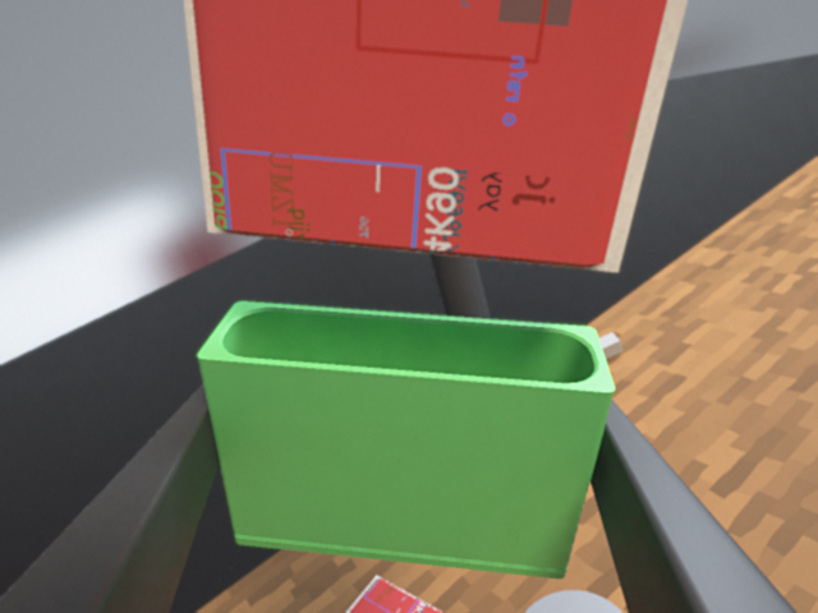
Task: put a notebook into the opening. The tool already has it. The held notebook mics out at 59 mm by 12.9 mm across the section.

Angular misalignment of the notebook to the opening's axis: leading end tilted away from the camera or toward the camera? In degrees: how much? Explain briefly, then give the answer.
If it were straight, the notebook would be seen about 66° from end-on
It's seen about 70° from end-on
Its tail end leans 70 - 66 = 4° away from the camera, so its leading end points toward the camera
Answer: Toward, 4°

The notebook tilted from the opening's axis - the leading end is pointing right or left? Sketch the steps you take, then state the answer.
Leading end at [408, 238]
30 mm back along its center line: [424, 11]
If it were straight, that would be at [414, 11]
The difference has a component of 10.0 px right
At about 8.1 px/mm, that's 10.0 / 8.1 = 1.2 mm
Its tail end leans asin(1.2 / 30) = 2° that way, so its leading end points left
Answer: Left

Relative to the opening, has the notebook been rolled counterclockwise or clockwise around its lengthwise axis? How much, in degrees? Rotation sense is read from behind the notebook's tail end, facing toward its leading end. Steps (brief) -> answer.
Across its leading end, its midline runs from [219, 219] to [606, 257]
Matched to the opening, that would run from [219, 219] to [606, 257]
So it's rolled about 0°
Answer: 0°

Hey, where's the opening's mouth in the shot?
[405, 341]

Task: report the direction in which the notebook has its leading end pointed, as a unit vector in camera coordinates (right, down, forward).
[-0.06, 0.89, 0.46]

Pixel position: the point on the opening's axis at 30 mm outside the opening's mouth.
[409, 161]

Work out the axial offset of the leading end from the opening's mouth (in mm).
18.3 mm

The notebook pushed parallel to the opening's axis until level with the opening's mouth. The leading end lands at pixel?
[406, 340]
